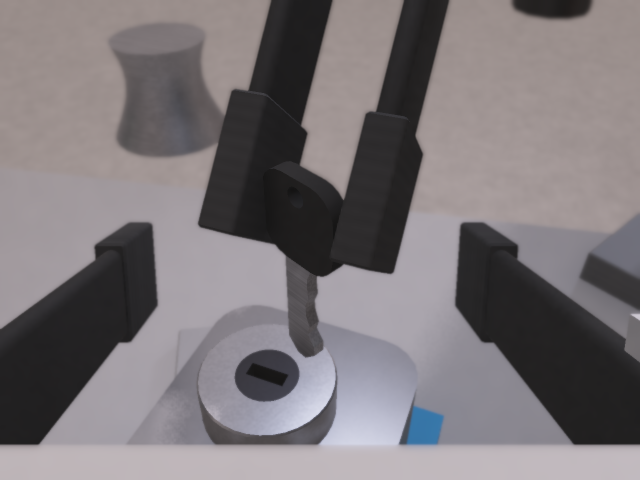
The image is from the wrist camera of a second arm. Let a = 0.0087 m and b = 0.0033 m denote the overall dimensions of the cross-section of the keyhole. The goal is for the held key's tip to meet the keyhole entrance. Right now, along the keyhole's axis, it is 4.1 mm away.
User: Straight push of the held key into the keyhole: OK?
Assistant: Not yet. Twist the held key 25° counterclockwise, as seen from its upper end. Shift the held key 9 mm left and 2 mm to the near side. Then push it straight in.

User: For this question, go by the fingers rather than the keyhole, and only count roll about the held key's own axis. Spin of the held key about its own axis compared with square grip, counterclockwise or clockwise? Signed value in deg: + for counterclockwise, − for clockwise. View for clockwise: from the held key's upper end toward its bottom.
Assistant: -25

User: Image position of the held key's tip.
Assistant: (306, 351)

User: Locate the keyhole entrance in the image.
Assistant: (267, 374)

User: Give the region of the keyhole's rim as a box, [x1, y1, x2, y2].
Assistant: [245, 362, 288, 386]

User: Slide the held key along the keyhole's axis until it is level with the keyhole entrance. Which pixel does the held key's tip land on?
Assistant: (306, 363)
